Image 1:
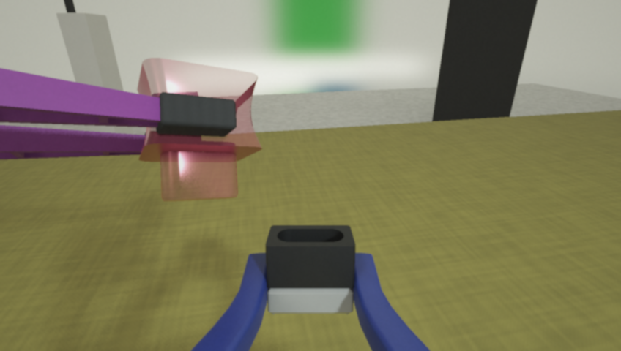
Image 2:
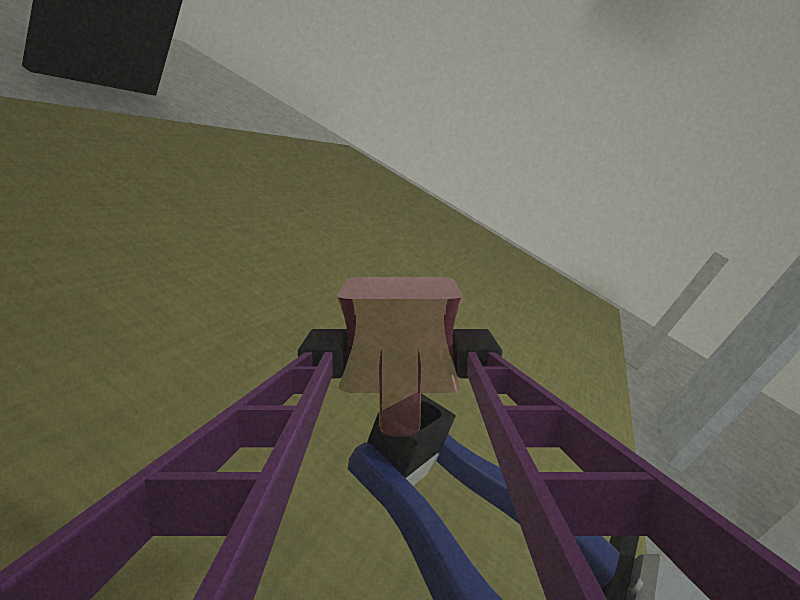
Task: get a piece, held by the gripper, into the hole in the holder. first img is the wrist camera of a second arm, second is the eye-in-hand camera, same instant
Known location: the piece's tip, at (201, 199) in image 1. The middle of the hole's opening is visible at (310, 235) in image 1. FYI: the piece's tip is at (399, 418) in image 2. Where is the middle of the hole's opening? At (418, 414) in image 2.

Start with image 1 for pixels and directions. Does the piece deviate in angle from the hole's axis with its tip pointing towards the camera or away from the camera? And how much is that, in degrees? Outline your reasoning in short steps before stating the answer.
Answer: If it were straight, the piece would be seen about 73° from end-on
It's seen about 93° from end-on
Its rear end leans 93 - 73 = 20° away from the camera, so its tip points towards the camera
Answer: towards, 20 deg

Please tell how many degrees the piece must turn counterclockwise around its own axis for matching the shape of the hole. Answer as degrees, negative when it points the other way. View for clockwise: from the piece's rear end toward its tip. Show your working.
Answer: Across its tip, its midline runs from (164, 201) to (235, 197)
Matched to the hole, that would run from (167, 201) to (235, 196)
So it's rolled about 32° counterclockwise
Answer: -32

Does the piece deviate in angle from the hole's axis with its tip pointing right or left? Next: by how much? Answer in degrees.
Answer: right, 1 deg

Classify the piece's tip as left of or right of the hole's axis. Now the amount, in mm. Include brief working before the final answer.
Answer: Tip at (201, 199), hole at (310, 235)
Gap along the axis ≈ 14.1 mm
Pushed straight in, it lands at (205, 244)
Its miss has a component of 105.4 px left
Scale that way ≈ 3.33 px/mm
Offset = 105.4 / 3.33 = 31.7 mm
Answer: left, 31.7 mm

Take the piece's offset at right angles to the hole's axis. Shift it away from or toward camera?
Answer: Away

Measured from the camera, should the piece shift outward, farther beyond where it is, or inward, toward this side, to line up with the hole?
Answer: Outward
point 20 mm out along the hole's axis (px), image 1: (310, 173)
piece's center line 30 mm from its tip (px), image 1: (197, 96)
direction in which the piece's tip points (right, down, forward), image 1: [0.07, 0.99, -0.10]
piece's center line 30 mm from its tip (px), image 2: (399, 301)
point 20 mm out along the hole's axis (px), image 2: (440, 360)
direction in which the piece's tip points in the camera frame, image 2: [0.00, 0.98, 0.20]
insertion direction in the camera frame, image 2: [-0.32, 0.90, 0.30]
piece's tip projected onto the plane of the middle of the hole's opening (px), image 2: (382, 463)

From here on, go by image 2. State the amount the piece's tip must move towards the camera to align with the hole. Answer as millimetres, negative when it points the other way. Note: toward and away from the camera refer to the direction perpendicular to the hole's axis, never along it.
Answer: -31.3
